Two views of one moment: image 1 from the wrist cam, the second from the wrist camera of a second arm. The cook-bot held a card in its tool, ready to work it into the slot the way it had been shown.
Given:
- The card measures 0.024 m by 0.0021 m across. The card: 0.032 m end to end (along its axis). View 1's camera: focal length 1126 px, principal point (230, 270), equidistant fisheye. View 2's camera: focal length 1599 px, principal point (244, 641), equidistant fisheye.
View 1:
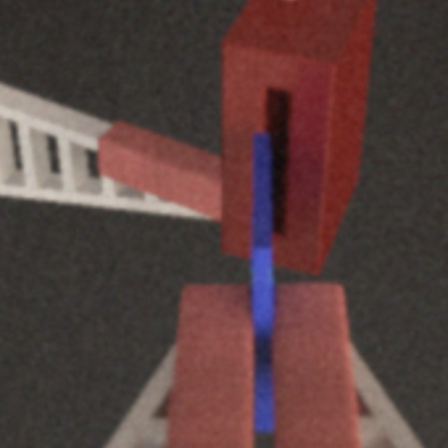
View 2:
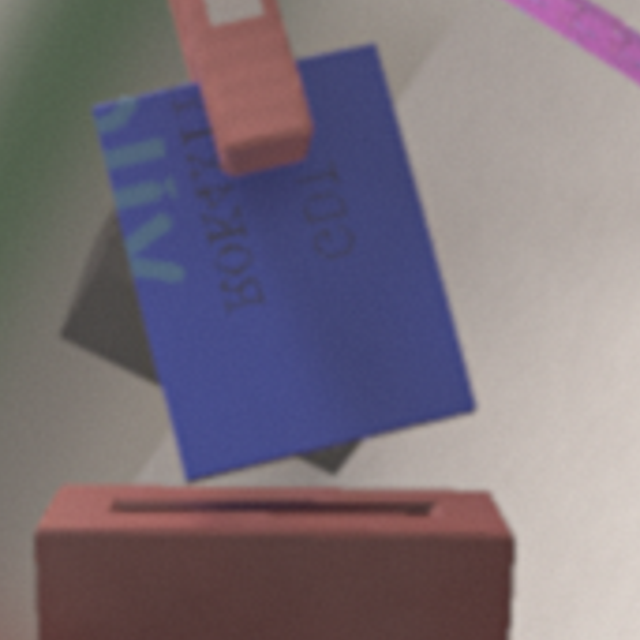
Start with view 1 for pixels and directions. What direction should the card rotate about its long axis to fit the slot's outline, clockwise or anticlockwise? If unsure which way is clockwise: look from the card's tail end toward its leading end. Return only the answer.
Clockwise

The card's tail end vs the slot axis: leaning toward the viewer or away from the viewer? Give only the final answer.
Toward

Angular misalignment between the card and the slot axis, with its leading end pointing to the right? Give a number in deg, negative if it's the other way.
-11

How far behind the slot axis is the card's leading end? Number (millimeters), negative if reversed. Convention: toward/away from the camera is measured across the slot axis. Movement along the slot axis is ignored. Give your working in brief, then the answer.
View 1: leading end at (261, 215), slot at (272, 167)
View 2: leading end at (332, 447), slot at (275, 506)
Let g be the gap along the axis, d the offset away from view 1's camera, and s the offset to the right in view 1
s ≈ 1.5 mm
In view 1 it looks 6.4 mm out along the axis: 0.67 g + 0.75 d - 0.01 s = 6.4
In view 2 it looks 4.8 mm out along the axis: 0.97 g - 0.07 d + 0.23 s = 4.8
Solving: g = 4.9 mm, d = 4.2 mm
Answer: 4.2
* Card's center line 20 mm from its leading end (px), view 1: (262, 290)
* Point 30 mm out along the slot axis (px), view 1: (196, 320)
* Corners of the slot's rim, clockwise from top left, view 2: (121, 500), (429, 504), (433, 513), (118, 510)
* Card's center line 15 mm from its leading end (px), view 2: (285, 268)
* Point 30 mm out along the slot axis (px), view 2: (279, 129)
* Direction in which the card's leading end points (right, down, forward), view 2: [0.25, 0.97, 0.01]
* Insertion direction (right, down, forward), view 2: [-0.01, 0.95, 0.32]
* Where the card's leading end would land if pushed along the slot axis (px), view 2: (331, 507)
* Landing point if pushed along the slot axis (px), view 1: (272, 192)

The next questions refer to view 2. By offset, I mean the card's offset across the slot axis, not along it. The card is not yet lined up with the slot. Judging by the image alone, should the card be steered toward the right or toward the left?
Toward the left
